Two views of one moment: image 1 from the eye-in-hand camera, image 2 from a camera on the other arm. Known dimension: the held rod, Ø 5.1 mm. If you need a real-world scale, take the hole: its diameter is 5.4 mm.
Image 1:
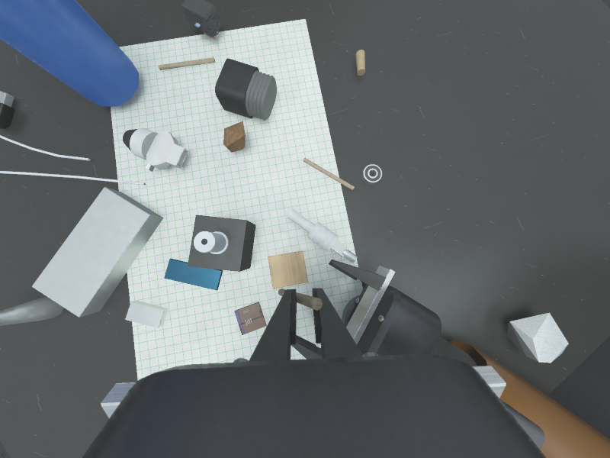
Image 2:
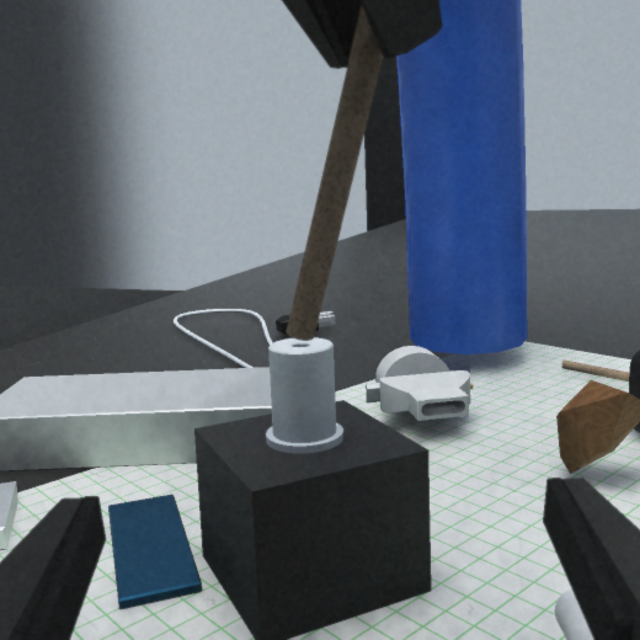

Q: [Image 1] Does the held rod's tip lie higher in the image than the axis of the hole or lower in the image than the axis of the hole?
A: lower
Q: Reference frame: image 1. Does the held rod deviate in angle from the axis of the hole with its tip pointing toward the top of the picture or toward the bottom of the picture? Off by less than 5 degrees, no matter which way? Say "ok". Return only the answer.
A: ok
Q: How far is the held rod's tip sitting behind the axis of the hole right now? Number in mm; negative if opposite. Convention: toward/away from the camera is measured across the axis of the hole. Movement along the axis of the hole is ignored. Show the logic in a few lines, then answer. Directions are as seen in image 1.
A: Image 1: tip at (281, 292), hole at (204, 241)
Image 2: tip at (300, 334), hole at (300, 344)
Let g be the gap along the axis, d the offset away from image 1's camera, and s the offset downward in image 1
s ≈ 53.7 mm
In image 1 it looks -56.6 mm out along the axis: 0.43 g + 0.86 d - 0.28 s = -56.6
In image 2 it looks 1.9 mm out along the axis: 0.97 g + 0.18 d - 0.16 s = 1.9
Solving: g = 21.8 mm, d = -59.2 mm
Answer: -59.2
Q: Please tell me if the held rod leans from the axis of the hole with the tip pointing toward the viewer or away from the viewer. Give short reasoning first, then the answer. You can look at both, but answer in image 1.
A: Tip at (281, 292)
50 mm back along its center line: (301, 298)
If it were straight, that would be at (271, 311)
The difference has a component of 31.5 px toward the viewer
At about 1.93 px/mm, that's 31.5 / 1.93 = 16.3 mm
Its back end leans asin(16.3 / 50) = 19° that way, so its tip points away from the viewer
Answer: away
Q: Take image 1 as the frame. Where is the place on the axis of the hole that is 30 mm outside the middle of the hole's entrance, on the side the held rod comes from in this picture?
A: (184, 240)
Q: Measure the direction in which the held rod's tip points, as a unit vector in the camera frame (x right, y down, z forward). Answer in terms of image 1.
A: [-0.32, 0.21, 0.92]
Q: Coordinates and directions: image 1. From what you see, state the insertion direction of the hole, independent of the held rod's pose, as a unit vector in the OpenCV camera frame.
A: [-0.02, 0.11, 0.99]
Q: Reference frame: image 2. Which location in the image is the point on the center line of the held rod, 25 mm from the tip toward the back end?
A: (332, 200)
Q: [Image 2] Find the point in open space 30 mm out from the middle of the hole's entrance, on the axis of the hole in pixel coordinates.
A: (296, 241)
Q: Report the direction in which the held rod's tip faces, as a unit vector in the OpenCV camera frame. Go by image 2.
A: [-0.23, 0.92, 0.33]
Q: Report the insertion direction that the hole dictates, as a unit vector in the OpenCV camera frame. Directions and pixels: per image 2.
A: [0.04, 0.99, 0.14]
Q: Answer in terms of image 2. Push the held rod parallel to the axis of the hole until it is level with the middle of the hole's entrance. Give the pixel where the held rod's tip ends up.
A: (305, 449)
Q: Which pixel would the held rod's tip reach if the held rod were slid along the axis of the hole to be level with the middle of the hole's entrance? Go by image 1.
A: (284, 287)
